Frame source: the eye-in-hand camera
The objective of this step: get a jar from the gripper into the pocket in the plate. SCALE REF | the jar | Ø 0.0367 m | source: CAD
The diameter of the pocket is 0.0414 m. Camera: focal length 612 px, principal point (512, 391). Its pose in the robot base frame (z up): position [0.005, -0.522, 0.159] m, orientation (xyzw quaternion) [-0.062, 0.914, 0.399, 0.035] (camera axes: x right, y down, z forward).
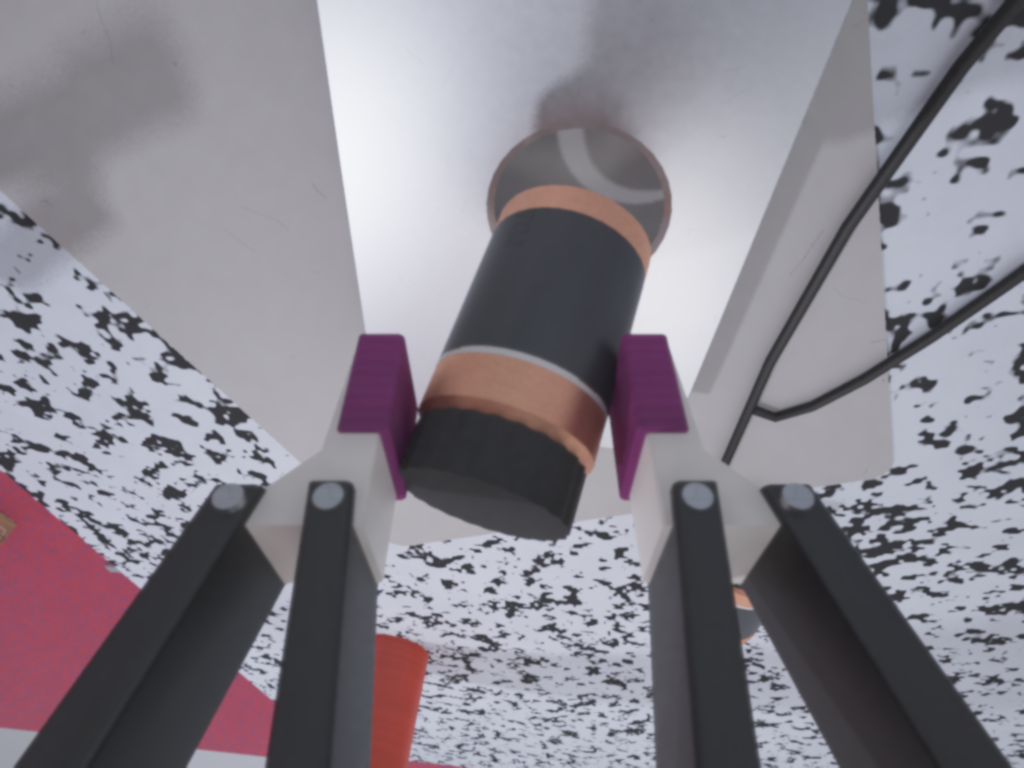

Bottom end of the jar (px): (575, 239)
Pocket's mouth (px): (577, 214)
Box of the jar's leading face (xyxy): [510, 185, 644, 283]
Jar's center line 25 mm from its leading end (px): (545, 324)
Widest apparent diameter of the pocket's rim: 170 px
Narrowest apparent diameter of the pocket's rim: 152 px
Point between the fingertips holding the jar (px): (512, 373)
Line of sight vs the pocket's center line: 31°
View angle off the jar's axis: 50°
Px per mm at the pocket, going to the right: 4.1
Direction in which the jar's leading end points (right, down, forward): [0.31, -0.86, 0.42]
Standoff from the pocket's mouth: 8.7 mm
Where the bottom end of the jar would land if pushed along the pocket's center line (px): (576, 219)
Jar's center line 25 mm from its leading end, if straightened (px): (570, 305)
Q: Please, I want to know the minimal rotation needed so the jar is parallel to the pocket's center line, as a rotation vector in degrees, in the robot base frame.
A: [17, -10, 0]
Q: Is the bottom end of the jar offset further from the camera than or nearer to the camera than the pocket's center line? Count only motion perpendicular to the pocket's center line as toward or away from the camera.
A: Further
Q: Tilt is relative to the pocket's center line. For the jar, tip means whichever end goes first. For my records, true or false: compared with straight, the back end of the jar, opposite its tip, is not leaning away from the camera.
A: False
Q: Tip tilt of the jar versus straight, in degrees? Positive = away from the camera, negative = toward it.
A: -17°
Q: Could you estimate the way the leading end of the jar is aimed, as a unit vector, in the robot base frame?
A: [-0.18, -0.30, -0.94]
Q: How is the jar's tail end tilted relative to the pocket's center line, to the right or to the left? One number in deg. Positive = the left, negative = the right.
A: 12
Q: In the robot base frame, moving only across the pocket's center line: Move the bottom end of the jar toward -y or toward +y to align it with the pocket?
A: -y
